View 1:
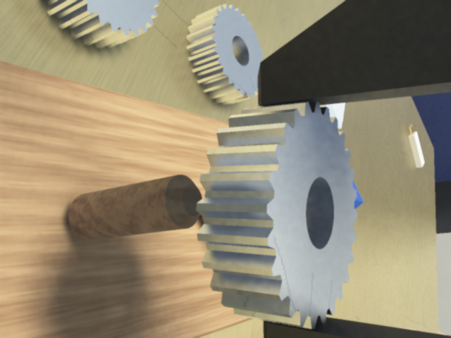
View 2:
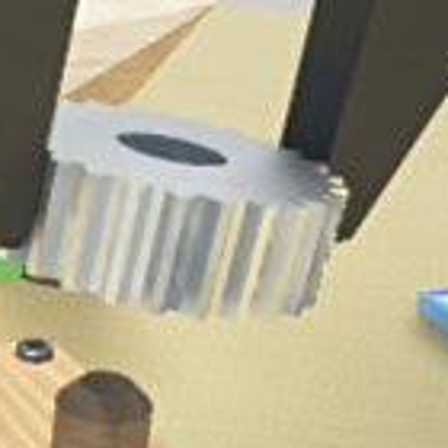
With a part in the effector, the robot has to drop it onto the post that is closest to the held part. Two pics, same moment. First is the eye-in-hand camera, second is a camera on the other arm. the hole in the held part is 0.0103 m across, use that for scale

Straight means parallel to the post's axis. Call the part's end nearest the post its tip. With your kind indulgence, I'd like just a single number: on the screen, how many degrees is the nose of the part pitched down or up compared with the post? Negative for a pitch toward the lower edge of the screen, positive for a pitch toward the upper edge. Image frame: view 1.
+7.9°
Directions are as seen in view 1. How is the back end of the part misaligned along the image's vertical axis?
Tilted down
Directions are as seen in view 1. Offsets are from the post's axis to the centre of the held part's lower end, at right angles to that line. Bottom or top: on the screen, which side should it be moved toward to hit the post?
top
